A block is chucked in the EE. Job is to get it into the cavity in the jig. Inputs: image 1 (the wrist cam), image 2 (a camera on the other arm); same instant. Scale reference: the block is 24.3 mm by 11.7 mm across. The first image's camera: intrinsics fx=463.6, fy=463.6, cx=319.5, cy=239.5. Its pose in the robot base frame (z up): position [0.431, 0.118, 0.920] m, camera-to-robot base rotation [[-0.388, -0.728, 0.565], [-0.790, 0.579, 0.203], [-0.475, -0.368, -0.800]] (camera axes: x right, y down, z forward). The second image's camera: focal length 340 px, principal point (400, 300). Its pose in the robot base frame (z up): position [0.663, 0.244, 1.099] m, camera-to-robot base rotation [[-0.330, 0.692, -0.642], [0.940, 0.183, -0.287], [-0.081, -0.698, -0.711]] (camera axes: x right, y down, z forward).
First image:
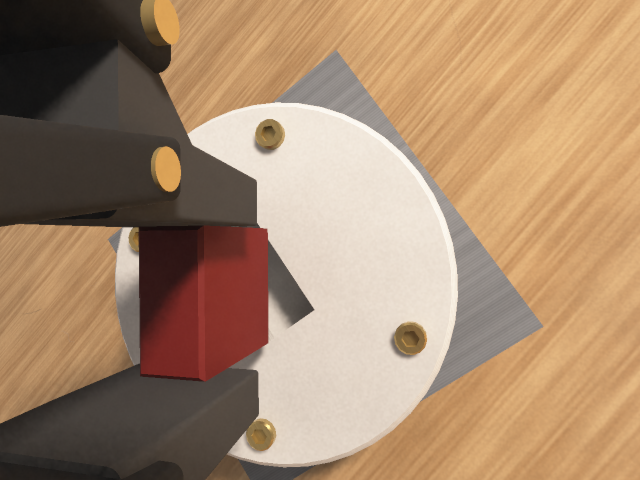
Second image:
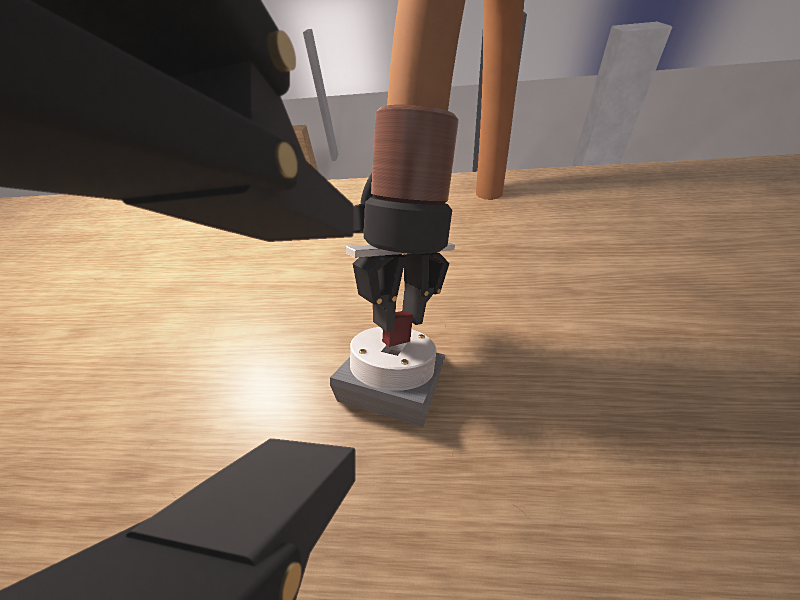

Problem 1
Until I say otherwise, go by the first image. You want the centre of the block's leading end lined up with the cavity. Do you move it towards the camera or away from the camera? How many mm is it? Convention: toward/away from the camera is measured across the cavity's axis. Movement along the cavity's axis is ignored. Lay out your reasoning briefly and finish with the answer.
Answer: The first image: leading end at (244, 284), cavity at (249, 275)
The second image: leading end at (396, 342), cavity at (394, 346)
Let g be the gap along the axis, d the offset away from the first image's camera, and s the offset downward in the first image
s ≈ 1.8 mm
In the first image it looks 1.5 mm out along the axis: 0.4 g + 0.91 d - 0.02 s = 1.5
In the second image it looks 4.4 mm out along the axis: 0.87 g - 0.33 d + 0.35 s = 4.4
Solving: g = 4.3 mm, d = -0.2 mm
Final answer: 0.2 mm away

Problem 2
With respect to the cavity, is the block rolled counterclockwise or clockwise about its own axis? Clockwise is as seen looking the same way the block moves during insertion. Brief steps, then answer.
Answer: Across its leading end, its midline runs from (243, 232) to (244, 337)
Matched to the cavity, that would run from (216, 241) to (272, 329)
So it's rolled about 35° clockwise
Final answer: Clockwise

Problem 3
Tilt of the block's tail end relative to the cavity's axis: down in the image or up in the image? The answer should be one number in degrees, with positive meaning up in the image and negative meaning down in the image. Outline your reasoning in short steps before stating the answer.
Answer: Leading end at (244, 284)
20 mm back along its center line: (196, 296)
If it were straight, that would be at (196, 294)
The difference has a component of 2.4 px down in the image
At about 5.74 px/mm, that's 2.4 / 5.74 = 0.4 mm
Its tail end leans asin(0.4 / 20) = 1° that way, so its leading end points up in the image
Final answer: -1
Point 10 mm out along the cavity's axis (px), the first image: (230, 278)
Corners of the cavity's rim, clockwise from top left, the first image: (189, 244), (243, 201), (314, 309), (256, 350)
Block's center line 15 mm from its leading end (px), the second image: (397, 327)
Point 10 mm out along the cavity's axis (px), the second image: (395, 337)
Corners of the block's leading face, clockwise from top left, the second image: (383, 342), (402, 337), (409, 341), (389, 347)
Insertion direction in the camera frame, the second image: [-0.07, 0.93, 0.36]
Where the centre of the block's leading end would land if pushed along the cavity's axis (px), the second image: (395, 346)
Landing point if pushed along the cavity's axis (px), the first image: (251, 283)
